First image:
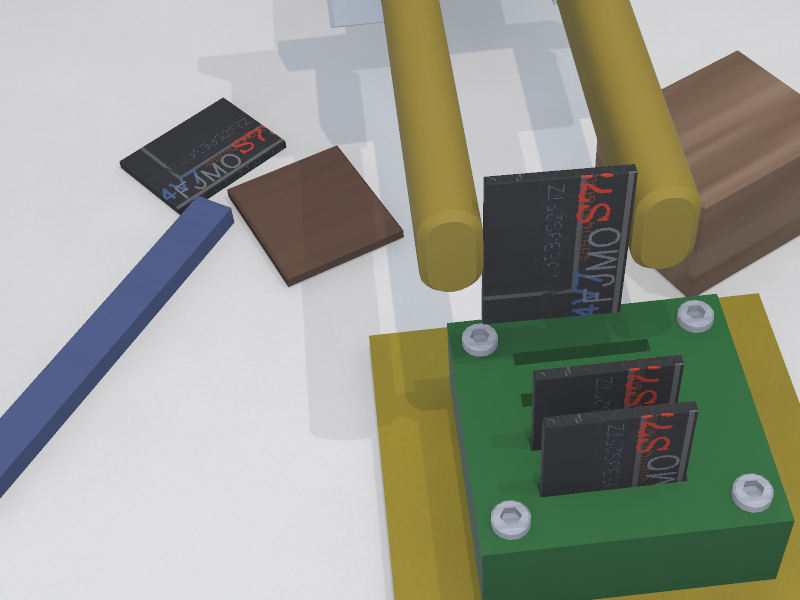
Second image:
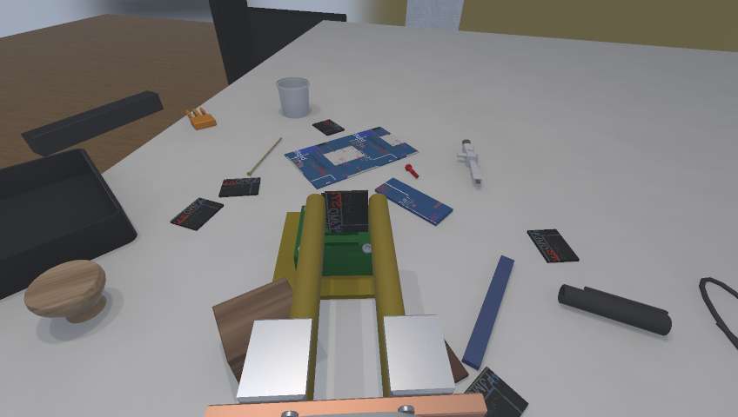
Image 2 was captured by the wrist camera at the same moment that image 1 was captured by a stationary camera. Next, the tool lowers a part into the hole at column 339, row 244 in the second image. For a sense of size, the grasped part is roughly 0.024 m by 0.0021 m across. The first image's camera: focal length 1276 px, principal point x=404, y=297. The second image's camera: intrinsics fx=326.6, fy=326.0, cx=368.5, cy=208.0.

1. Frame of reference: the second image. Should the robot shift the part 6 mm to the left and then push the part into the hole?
Not yet. Swing the part's top 3° away from the viewer, pivoting on its leading end. Then make that move, and guide it straight in.
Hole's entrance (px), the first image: x=581, y=352
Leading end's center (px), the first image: x=550, y=314
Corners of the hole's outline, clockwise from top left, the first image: x=512, y=353, x=647, y=338, x=650, y=350, x=514, y=365
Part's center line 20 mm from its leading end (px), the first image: x=556, y=230
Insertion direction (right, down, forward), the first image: [0.06, 0.66, 0.75]
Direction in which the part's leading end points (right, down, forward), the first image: [0.03, 0.70, 0.71]
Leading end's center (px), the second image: x=348, y=231
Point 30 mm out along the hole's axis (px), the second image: x=337, y=208
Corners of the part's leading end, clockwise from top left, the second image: x=328, y=230, x=367, y=229, x=367, y=231, x=328, y=233
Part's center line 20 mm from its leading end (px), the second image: x=347, y=207
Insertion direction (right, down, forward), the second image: [-0.04, 0.77, 0.64]
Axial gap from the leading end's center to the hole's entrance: 11 mm
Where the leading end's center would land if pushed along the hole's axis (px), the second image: x=348, y=244
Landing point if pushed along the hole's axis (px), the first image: x=548, y=355
